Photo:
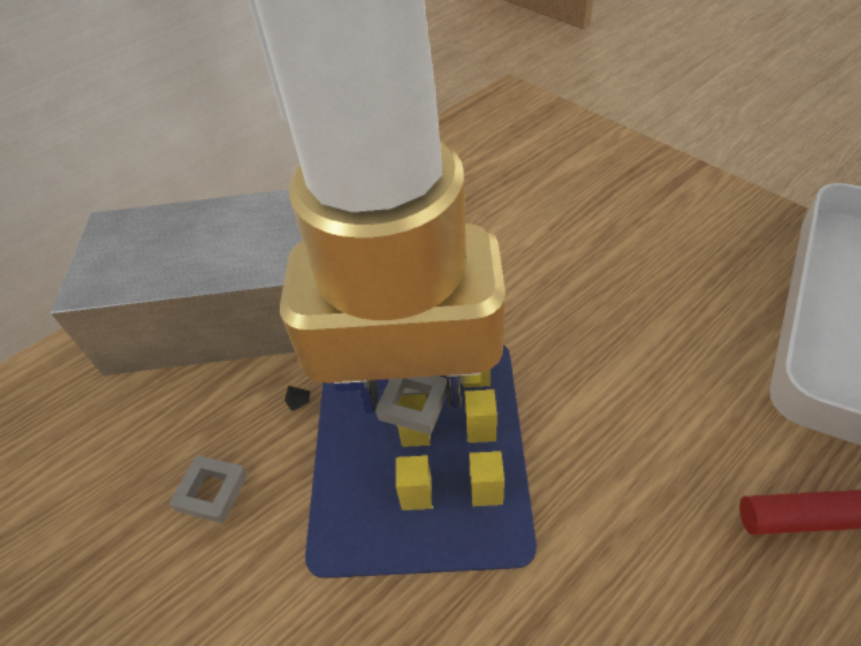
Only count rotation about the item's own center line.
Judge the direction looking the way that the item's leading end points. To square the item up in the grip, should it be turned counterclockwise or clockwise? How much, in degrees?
counterclockwise, 21°
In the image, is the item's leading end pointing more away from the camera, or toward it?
away
